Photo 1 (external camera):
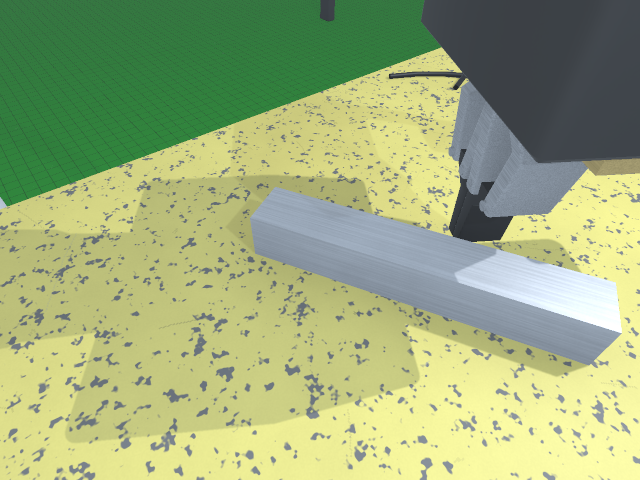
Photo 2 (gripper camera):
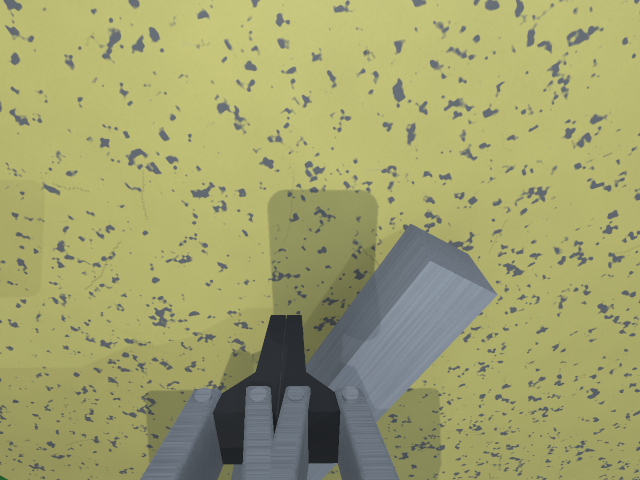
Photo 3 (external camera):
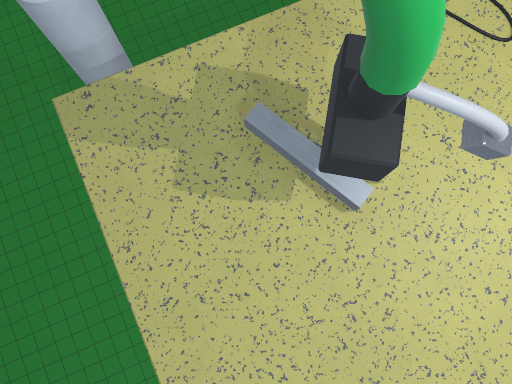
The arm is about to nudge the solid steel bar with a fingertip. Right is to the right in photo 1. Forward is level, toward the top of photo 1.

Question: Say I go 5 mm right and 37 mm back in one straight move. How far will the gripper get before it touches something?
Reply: About 10 mm
